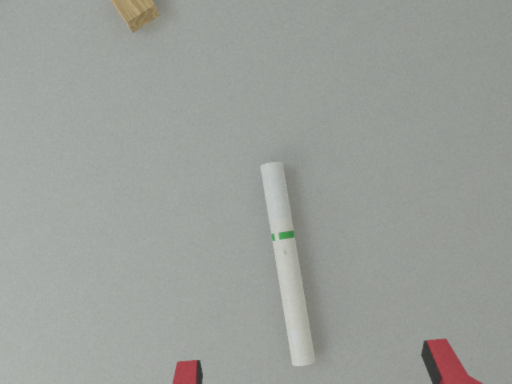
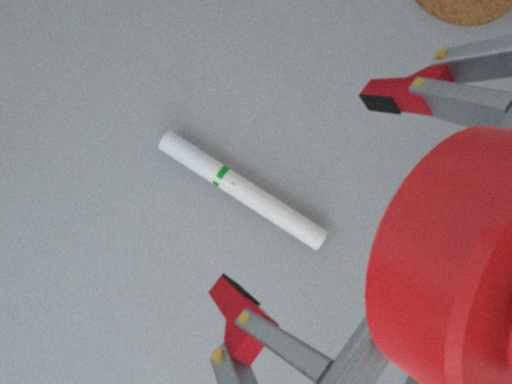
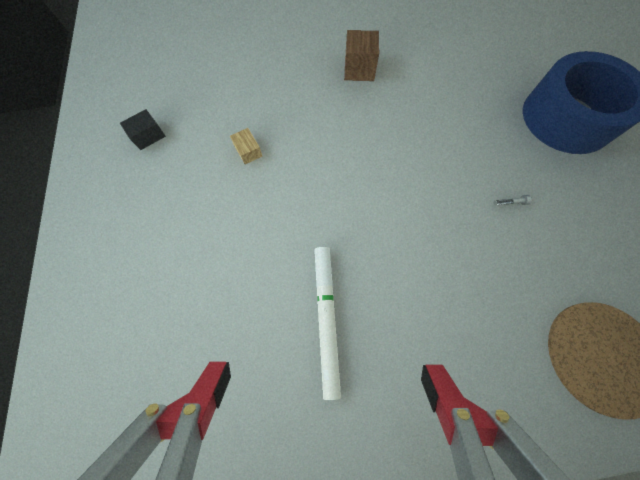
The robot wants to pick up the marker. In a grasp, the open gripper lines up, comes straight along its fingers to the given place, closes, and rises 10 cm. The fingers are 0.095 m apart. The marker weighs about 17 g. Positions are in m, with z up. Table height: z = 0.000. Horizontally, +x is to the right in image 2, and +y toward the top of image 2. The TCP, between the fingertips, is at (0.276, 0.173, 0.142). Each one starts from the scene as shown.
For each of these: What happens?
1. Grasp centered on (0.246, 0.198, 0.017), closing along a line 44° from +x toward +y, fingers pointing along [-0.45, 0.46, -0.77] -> It slips out of the fingers as they lift.
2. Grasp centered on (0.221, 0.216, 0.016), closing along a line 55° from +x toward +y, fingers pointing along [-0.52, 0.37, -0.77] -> It slips out of the fingers as they lift.
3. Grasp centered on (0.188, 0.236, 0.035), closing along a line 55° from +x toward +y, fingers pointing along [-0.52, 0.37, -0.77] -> The fingers miss it, and close on air.
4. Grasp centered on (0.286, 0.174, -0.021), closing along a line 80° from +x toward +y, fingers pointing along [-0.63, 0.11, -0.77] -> A finger hits the table on the way in.
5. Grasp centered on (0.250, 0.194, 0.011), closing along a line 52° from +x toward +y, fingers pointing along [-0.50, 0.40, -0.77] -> It's held firmly, and lifts cleanly.
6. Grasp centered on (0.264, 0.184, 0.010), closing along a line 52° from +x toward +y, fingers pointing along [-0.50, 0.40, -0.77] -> It's held firmly, and lifts cleanly.
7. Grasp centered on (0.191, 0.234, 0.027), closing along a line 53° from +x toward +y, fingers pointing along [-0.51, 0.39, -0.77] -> The fingers miss it, and close on air.
